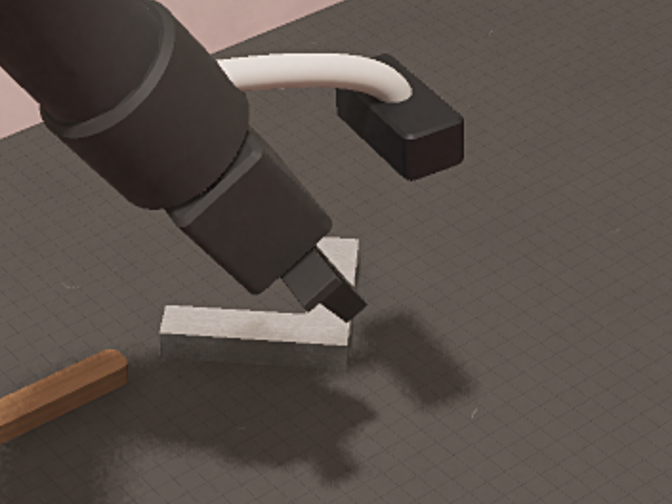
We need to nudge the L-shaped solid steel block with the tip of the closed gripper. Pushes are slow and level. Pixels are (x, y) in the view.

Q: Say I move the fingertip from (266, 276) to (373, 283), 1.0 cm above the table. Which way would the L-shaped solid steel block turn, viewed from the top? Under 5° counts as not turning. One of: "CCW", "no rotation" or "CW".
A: CW

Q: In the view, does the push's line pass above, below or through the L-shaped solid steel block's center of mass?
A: Above it

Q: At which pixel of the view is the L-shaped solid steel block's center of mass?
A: (287, 316)

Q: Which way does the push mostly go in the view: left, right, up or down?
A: right
